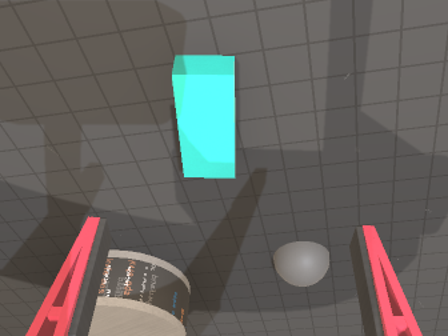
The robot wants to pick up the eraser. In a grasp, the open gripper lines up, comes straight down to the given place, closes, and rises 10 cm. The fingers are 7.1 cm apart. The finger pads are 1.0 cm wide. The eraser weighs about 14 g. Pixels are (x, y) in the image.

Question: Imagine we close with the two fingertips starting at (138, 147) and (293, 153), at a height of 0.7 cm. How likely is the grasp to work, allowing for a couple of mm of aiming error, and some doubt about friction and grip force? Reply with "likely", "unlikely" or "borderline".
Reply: likely
